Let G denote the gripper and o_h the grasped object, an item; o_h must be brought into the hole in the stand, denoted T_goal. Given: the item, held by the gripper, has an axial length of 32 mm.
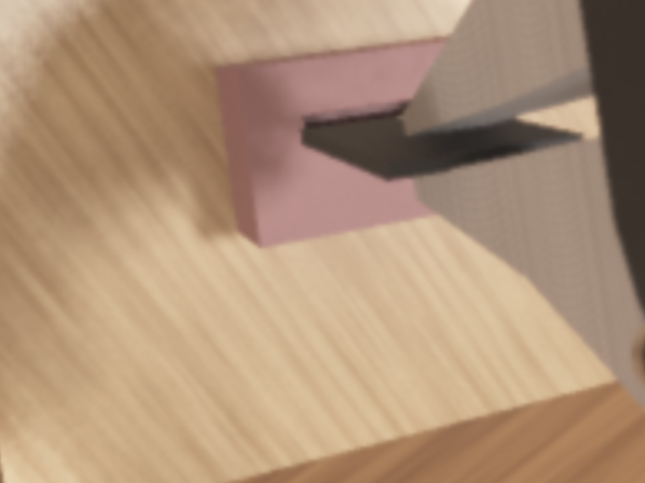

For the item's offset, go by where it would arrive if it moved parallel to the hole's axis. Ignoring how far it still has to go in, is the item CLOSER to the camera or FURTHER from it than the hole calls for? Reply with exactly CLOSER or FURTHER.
CLOSER

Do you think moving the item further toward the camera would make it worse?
Yes

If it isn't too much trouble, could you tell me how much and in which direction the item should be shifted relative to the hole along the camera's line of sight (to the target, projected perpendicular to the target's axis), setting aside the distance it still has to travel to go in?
6 mm away from the camera

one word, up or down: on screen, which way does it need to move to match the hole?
up

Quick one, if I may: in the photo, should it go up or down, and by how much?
Up, 2 mm

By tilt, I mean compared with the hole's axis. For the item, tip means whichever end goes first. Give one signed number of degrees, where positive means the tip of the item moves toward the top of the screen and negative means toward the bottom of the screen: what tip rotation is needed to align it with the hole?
-2

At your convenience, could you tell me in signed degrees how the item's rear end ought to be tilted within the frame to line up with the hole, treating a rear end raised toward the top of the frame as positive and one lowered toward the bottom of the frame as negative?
+2°

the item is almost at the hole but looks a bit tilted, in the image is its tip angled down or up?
its tip is angled up.
